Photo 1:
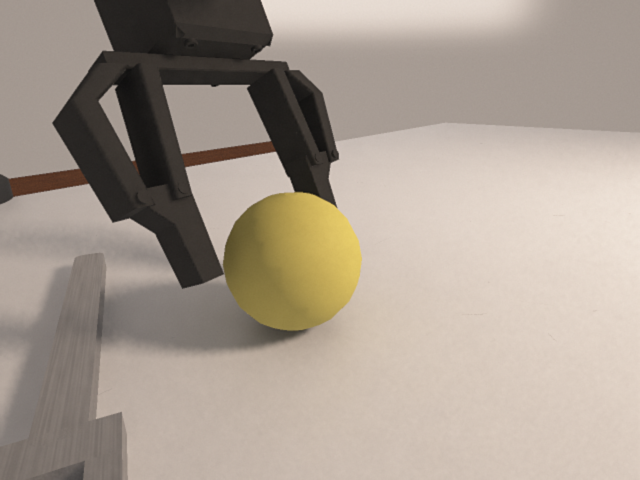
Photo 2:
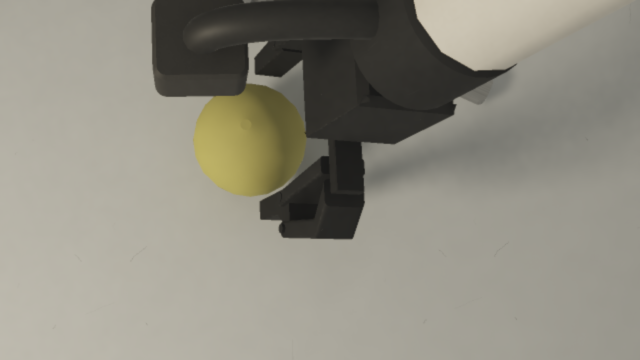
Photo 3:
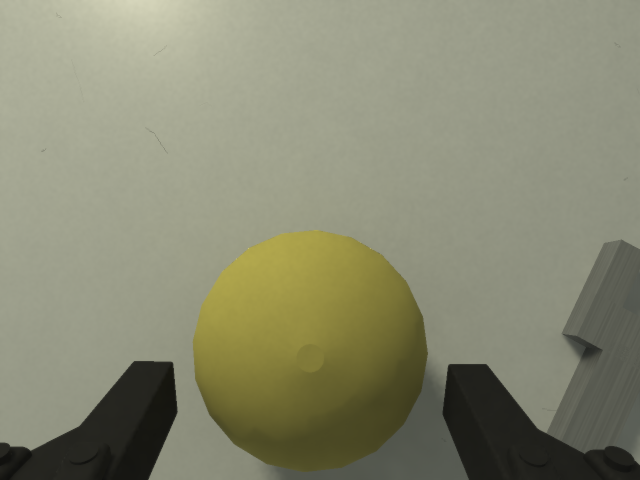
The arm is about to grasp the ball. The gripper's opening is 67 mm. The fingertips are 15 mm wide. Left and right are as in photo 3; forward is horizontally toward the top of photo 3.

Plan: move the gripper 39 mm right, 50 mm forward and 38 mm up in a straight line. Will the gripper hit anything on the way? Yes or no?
Yes
